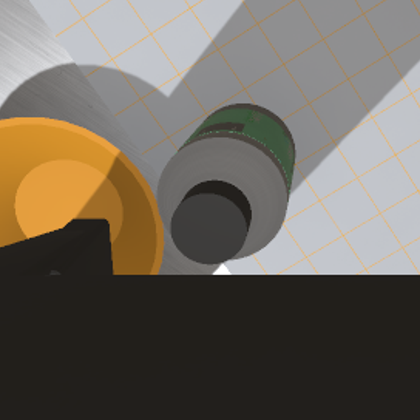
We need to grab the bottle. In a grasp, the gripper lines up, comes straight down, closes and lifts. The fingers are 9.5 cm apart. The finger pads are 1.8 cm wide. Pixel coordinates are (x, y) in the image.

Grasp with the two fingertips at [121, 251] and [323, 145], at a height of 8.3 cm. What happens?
It's held firmly, and lifts cleanly.
